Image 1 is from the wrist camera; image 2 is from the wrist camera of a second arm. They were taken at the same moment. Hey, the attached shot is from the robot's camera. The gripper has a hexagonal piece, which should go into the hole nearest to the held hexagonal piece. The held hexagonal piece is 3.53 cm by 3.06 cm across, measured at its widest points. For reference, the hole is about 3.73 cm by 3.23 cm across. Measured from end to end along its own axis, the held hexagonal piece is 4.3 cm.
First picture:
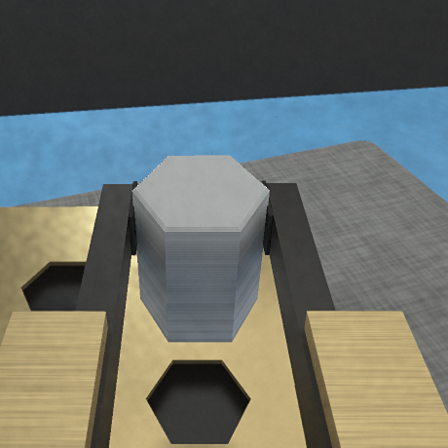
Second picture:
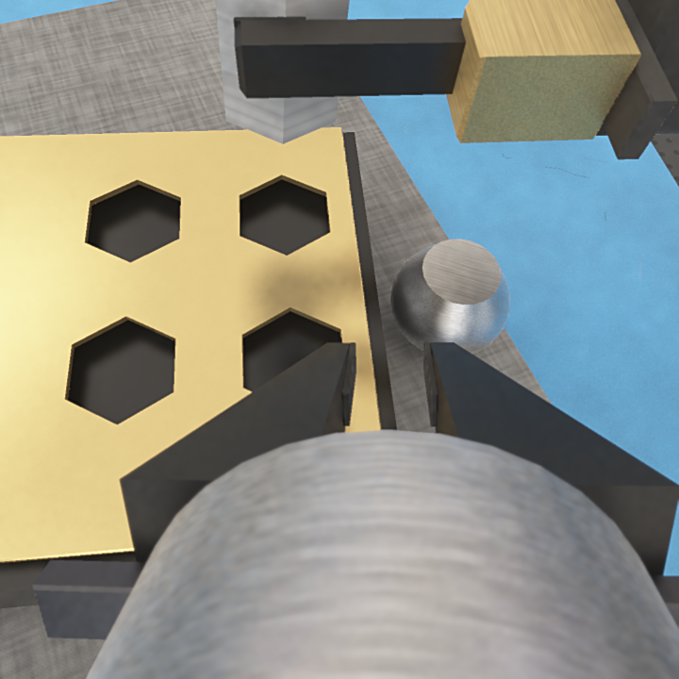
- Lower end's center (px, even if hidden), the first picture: x=198, y=300
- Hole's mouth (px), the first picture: x=198, y=398
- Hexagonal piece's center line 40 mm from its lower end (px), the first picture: x=200, y=198
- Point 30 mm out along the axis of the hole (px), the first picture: x=198, y=343
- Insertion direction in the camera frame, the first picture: [0.02, 0.84, 0.54]
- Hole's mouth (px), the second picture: x=284, y=213
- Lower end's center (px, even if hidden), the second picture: x=280, y=101
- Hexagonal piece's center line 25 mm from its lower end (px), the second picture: x=280, y=20
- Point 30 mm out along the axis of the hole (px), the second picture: x=281, y=152
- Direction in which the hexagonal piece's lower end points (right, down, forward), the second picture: [-0.10, 0.47, 0.88]
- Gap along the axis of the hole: 50 mm
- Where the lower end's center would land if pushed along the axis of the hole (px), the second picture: x=285, y=214
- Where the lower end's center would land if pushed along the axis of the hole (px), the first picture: x=197, y=399
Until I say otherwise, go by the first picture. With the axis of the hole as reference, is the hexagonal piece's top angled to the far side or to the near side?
Near side
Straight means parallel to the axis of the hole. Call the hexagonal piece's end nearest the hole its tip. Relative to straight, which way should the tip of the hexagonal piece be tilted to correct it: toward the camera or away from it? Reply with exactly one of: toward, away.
toward
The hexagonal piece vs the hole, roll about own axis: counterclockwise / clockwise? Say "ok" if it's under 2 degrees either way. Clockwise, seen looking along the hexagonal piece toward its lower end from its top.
ok
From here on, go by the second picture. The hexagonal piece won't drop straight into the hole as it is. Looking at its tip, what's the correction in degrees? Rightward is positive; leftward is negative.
+3°
